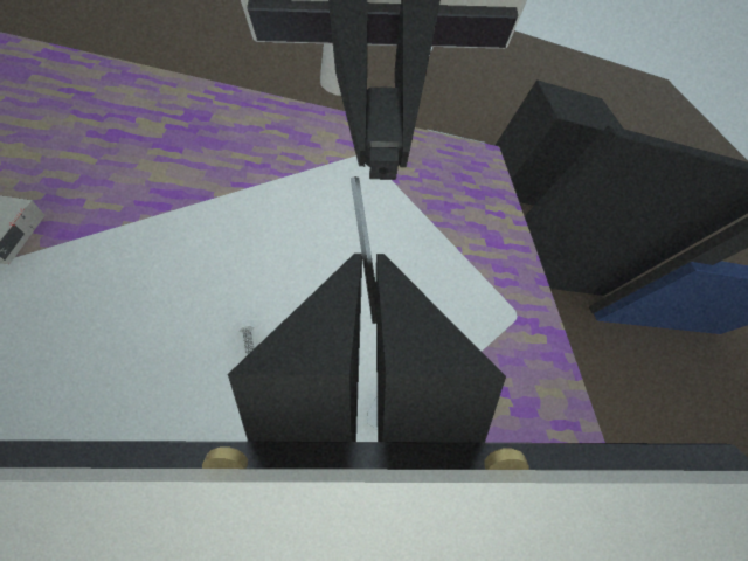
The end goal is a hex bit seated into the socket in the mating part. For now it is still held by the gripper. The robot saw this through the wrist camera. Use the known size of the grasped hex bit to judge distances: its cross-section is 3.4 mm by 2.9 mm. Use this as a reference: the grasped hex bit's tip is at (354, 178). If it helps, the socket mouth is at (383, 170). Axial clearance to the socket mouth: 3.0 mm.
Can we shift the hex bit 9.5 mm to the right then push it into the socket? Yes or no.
No. Swing the hex bit's back end 9° to the left and 7° nearer to the camera, pivoting on its leading end. Then make that move, and push it straight in.
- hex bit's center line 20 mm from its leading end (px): (363, 235)
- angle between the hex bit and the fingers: 48°
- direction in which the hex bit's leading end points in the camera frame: [-0.15, -0.97, 0.20]
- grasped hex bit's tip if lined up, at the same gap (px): (383, 178)
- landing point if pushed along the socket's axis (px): (354, 171)
